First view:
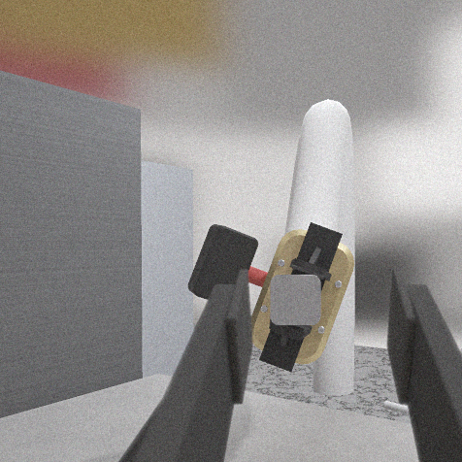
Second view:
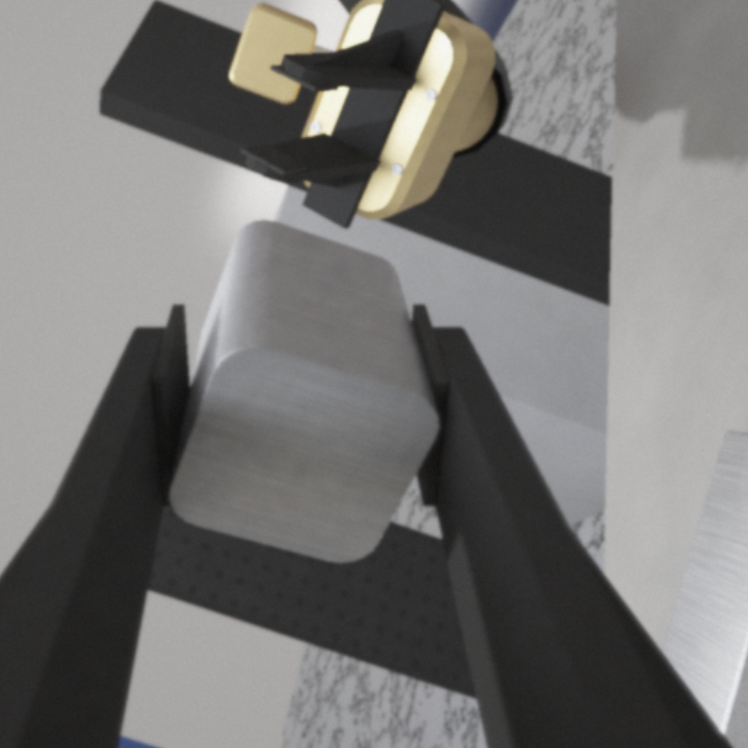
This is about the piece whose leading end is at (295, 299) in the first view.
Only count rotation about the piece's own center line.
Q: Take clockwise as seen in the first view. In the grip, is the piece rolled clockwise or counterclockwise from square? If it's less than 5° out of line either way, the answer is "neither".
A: Counterclockwise
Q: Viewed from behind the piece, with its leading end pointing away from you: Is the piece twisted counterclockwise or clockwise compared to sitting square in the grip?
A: Clockwise
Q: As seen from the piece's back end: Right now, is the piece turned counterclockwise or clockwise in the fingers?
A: Clockwise
